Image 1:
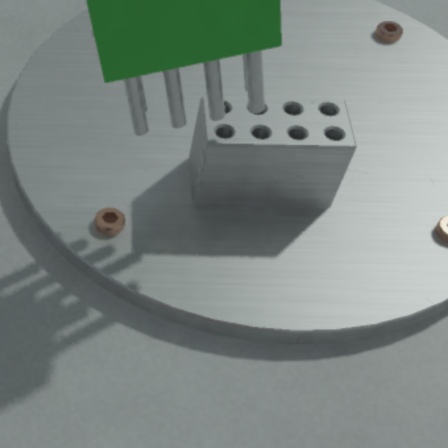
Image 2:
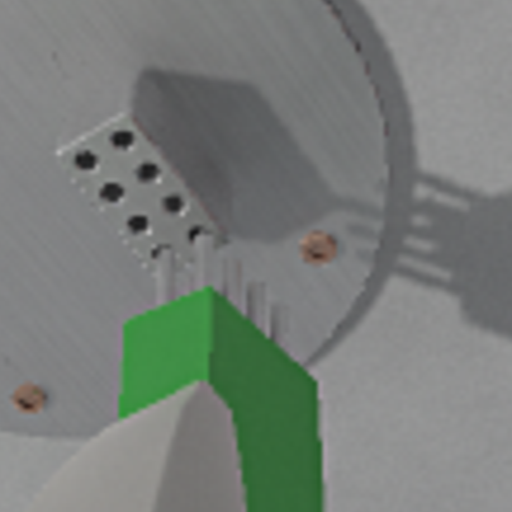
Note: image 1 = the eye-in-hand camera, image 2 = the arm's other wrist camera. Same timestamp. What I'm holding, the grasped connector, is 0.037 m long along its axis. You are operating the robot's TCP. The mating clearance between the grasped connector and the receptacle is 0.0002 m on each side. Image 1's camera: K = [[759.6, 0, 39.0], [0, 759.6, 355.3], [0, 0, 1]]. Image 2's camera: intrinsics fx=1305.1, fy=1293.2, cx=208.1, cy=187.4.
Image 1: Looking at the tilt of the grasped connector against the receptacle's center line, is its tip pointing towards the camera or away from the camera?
Towards
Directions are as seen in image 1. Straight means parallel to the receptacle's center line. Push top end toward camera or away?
toward
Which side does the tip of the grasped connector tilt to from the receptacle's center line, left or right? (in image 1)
Right
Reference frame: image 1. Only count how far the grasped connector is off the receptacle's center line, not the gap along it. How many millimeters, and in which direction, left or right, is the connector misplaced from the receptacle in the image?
11.0 mm, left
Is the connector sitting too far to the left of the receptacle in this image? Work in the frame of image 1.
Yes
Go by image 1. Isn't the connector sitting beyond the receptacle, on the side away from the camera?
No
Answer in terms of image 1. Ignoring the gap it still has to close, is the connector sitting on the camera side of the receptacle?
Yes
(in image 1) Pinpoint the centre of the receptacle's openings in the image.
(277, 120)
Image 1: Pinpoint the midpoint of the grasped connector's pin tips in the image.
(196, 109)
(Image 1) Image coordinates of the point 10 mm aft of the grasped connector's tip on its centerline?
(187, 40)
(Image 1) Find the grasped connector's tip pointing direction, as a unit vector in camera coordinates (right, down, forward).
[0.26, 0.63, 0.73]
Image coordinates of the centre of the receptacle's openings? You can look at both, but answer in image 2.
(143, 199)
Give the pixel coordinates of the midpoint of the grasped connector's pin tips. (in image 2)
(224, 281)
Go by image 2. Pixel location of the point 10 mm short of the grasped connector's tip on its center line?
(223, 352)
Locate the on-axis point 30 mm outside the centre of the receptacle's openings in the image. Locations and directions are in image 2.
(115, 362)
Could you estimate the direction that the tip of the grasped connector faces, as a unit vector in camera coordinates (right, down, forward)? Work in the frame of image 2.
[0.01, -0.74, 0.68]
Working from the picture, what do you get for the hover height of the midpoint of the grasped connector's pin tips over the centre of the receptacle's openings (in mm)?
4.1
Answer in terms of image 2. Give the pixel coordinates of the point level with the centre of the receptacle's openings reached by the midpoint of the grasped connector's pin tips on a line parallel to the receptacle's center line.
(225, 261)
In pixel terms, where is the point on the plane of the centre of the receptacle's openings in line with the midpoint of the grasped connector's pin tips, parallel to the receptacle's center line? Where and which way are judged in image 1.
(192, 133)
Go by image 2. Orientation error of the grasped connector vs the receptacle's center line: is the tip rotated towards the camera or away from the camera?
Towards
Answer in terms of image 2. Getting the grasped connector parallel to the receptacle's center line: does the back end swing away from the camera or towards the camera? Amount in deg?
16° towards
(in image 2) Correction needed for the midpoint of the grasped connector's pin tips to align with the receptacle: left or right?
Left
